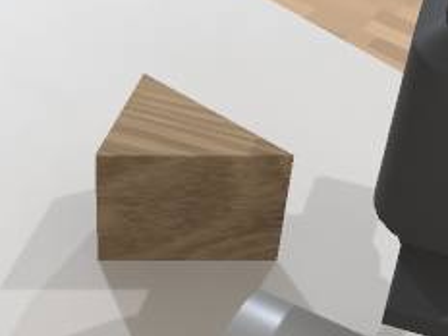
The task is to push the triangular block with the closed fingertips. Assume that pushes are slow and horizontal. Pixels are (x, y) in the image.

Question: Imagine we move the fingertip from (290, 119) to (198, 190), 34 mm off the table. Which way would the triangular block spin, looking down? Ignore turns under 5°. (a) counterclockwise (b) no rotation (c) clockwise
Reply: c
